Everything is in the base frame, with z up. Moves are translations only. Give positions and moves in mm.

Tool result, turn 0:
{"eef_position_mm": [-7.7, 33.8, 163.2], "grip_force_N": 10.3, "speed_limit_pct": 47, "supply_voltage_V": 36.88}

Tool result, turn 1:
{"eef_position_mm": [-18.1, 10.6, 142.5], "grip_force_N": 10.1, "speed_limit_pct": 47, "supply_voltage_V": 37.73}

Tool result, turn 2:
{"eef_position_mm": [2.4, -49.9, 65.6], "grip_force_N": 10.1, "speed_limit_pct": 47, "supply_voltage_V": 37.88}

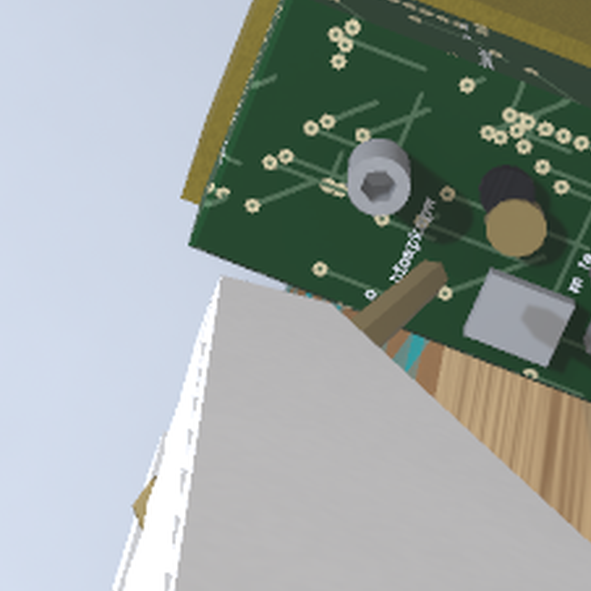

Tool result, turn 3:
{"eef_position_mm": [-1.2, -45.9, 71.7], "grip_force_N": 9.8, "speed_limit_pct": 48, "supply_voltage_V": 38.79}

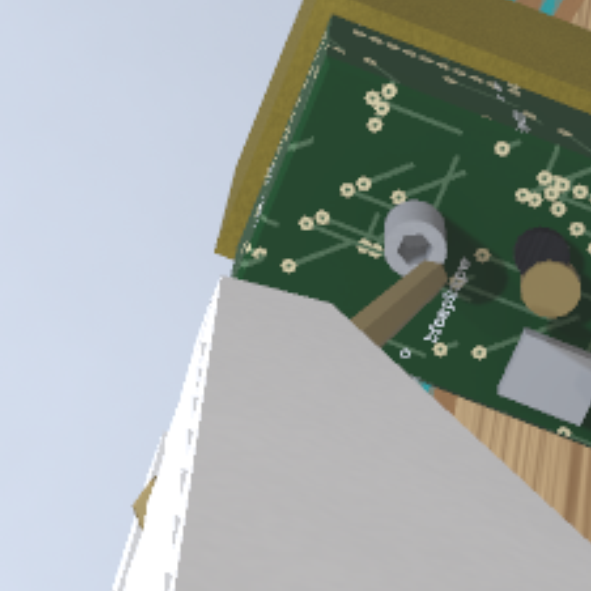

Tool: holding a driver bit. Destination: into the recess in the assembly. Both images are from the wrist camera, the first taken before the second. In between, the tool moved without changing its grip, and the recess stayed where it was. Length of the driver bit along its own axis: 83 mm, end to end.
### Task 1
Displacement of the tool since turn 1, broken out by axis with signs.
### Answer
[16.9, -56.5, -70.8]

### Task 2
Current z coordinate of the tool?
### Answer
71.7 mm

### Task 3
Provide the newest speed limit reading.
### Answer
48%

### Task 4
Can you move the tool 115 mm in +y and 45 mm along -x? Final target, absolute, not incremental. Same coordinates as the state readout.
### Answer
[-46.2, 69.1, 71.7]
